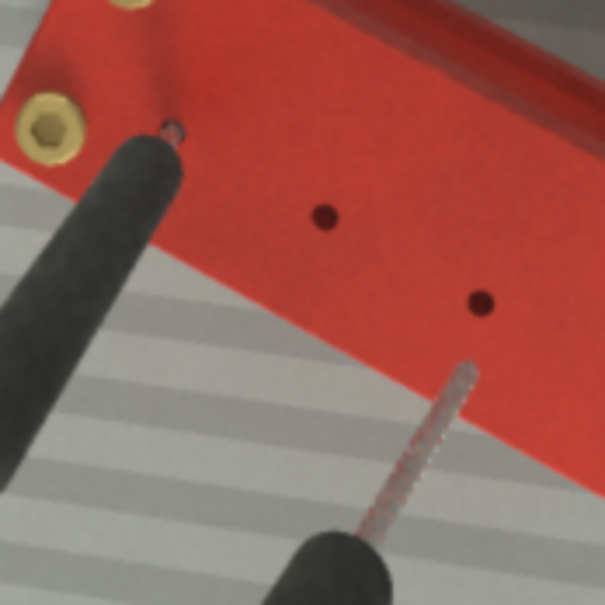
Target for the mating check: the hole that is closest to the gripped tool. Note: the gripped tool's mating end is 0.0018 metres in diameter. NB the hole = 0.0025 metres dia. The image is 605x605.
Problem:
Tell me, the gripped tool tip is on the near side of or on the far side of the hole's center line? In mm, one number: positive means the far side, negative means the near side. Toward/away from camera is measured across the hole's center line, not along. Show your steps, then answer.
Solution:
Tip at (473, 361), hole at (480, 303)
Gap along the axis ≈ 28.6 mm
Pushed straight in, it lands at (481, 250)
Its miss has a component of 53.2 px to the near side
Scale that way ≈ 11.09 px/mm
Offset = 53.2 / 11.09 = 4.8 mm
So: -4.8
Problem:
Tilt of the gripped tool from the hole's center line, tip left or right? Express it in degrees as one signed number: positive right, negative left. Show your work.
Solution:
Tip at (473, 361)
30 mm back along its center line: (383, 513)
If it were straight, that would be at (461, 526)
The difference has a component of 78.7 px left
At about 15.83 px/mm, that's 78.7 / 15.83 = 5.0 mm
Its rear end leans asin(5.0 / 30) = 10° that way, so its tip points right
So: +10
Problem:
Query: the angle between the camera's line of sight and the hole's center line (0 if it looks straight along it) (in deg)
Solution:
18 deg
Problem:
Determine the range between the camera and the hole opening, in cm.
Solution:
20.9 cm
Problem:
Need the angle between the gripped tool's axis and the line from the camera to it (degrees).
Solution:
21 deg
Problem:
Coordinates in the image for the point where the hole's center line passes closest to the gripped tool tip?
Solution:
(472, 423)
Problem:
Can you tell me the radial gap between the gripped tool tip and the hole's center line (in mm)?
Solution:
4.8 mm
